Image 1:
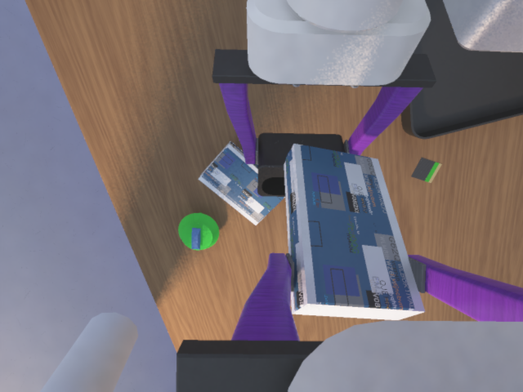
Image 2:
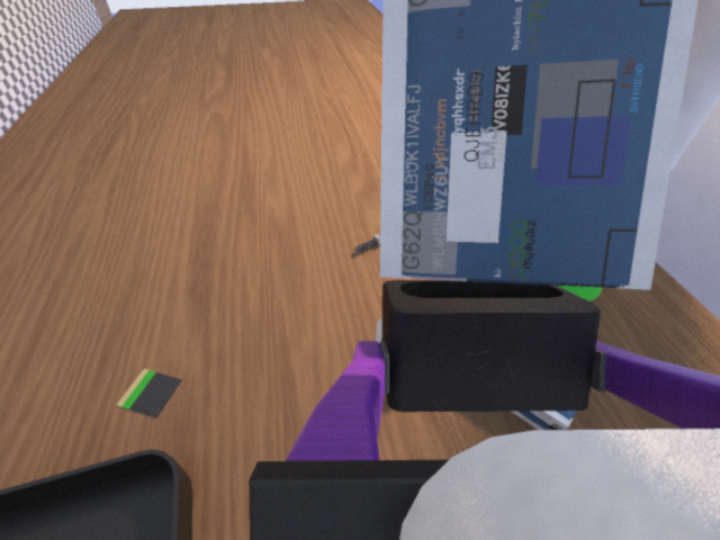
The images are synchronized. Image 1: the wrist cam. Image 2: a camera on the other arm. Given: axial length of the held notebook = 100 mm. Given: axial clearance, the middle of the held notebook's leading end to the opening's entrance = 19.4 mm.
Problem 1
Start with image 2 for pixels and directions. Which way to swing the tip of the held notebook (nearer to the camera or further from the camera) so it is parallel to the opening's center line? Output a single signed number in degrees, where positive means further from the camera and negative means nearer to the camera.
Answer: 0.0

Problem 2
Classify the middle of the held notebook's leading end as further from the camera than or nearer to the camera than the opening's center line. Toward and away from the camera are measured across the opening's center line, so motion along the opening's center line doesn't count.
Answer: nearer

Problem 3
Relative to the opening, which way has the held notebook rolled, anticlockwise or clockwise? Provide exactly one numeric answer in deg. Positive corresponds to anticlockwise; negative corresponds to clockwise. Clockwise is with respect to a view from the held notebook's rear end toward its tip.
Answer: -12.5

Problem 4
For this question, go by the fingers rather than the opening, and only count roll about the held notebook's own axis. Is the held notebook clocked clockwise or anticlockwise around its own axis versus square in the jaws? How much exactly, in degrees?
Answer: 12.5° clockwise
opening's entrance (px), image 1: (298, 186)
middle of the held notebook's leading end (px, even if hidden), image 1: (329, 161)
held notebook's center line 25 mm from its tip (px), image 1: (334, 190)
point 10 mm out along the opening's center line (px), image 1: (299, 195)
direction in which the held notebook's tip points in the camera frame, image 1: [0.00, -0.82, 0.57]
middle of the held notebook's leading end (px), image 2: (501, 273)
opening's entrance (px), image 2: (479, 289)
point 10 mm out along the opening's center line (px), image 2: (480, 265)
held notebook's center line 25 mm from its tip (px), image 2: (509, 177)
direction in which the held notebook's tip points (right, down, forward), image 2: [0.00, 0.98, 0.21]
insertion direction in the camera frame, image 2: [0.00, 0.98, 0.21]
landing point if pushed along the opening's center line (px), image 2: (496, 341)
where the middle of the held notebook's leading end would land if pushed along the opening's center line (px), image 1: (326, 142)

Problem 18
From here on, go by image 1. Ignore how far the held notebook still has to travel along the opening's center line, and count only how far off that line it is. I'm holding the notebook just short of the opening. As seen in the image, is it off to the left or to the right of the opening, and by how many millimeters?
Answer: To the right, 26 mm
